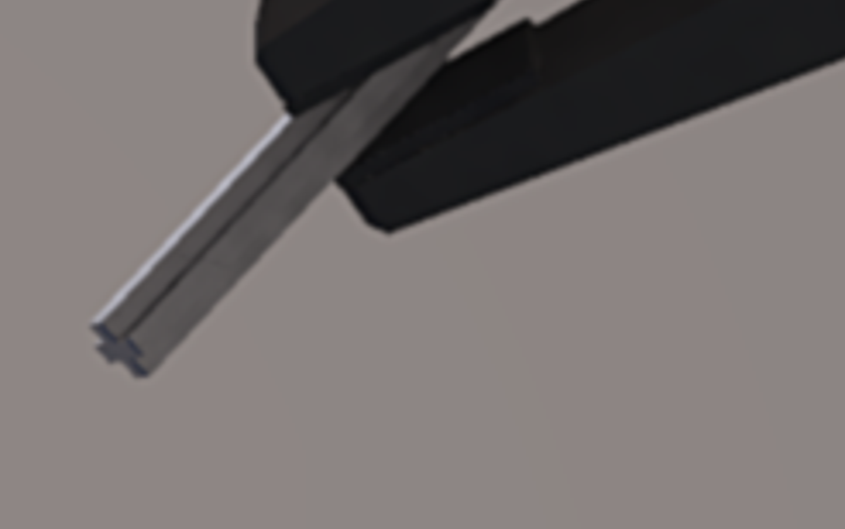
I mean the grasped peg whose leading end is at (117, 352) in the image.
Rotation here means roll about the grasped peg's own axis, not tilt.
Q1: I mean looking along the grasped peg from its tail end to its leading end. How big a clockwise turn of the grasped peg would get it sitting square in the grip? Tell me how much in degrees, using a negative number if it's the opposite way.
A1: -12.3
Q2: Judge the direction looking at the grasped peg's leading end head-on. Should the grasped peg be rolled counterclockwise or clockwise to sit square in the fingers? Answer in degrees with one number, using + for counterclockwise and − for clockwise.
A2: -12.3
